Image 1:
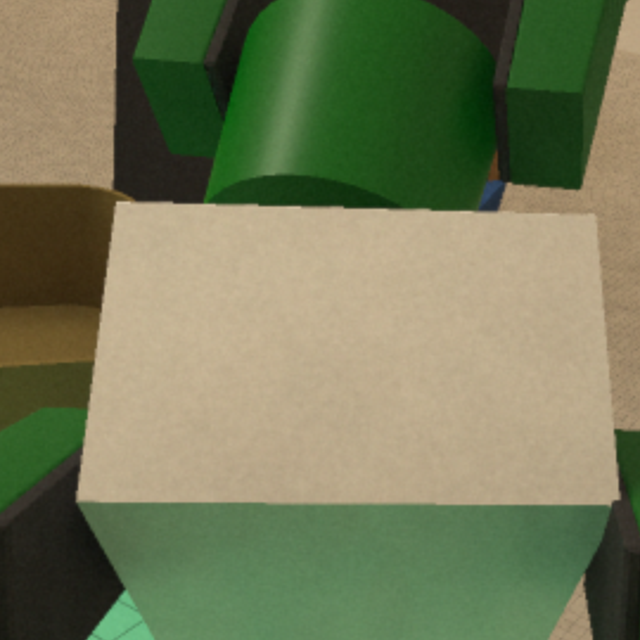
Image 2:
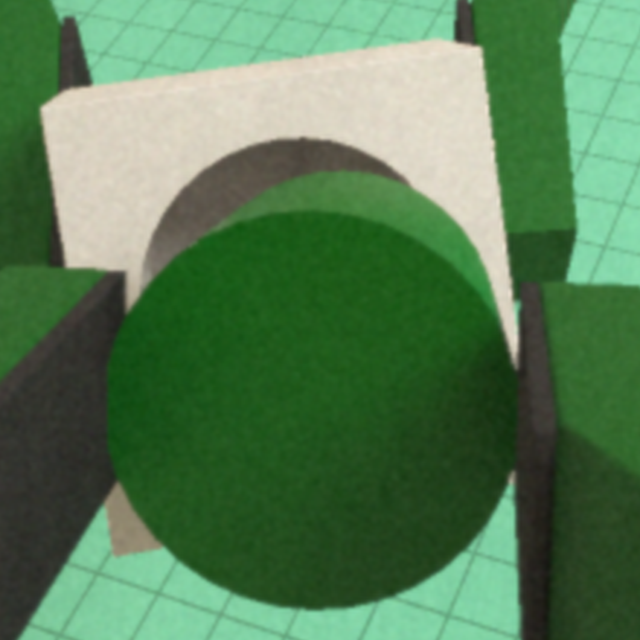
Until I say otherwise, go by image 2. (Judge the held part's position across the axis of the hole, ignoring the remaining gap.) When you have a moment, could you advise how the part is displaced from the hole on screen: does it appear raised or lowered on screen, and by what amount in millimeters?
Lowered, 1.0 mm
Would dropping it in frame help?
No
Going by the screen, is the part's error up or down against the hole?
The error is down on the screen.
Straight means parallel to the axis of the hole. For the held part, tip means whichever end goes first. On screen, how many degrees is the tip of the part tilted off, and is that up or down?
4°, up
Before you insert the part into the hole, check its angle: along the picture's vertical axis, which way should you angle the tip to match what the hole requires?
Down
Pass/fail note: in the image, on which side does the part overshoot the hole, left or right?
Right
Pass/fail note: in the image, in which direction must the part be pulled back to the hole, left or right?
Left
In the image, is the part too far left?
No
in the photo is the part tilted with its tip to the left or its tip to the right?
right
